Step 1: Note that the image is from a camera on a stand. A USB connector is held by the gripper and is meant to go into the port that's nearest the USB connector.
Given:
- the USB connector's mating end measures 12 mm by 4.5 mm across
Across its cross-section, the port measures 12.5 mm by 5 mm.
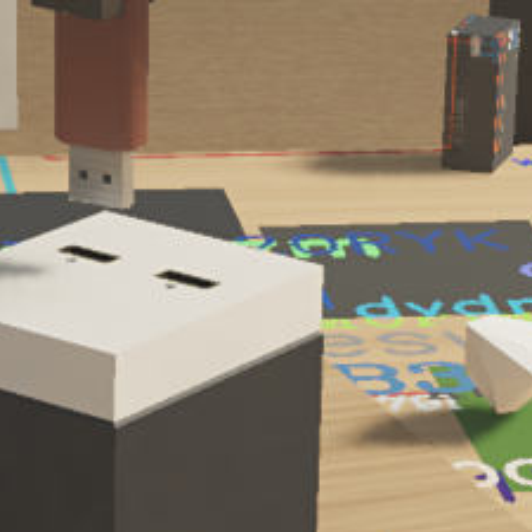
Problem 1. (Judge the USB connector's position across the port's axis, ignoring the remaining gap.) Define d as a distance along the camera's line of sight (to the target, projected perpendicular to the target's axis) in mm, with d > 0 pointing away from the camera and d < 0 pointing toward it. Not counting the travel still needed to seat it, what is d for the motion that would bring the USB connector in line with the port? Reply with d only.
3.7
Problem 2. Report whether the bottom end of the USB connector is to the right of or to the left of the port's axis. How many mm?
2.3 mm right
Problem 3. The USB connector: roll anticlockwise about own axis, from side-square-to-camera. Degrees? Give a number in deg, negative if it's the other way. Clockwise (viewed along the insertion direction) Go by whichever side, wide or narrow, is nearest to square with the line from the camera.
-29
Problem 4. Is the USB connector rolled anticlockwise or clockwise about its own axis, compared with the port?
anticlockwise
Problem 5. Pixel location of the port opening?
(88, 254)
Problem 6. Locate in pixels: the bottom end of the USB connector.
(100, 202)
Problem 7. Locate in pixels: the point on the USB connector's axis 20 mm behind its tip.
(101, 101)
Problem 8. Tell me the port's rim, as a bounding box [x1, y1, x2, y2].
[55, 244, 121, 263]
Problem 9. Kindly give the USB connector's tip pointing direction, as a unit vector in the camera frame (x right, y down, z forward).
[-0.03, 0.90, 0.43]
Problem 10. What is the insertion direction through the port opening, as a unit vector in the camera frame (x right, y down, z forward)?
[-0.03, 0.90, 0.43]
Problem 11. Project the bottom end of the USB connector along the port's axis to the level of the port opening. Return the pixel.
(100, 260)
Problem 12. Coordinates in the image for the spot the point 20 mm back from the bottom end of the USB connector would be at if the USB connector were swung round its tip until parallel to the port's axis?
(101, 101)
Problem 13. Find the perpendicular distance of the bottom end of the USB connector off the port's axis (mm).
4.4
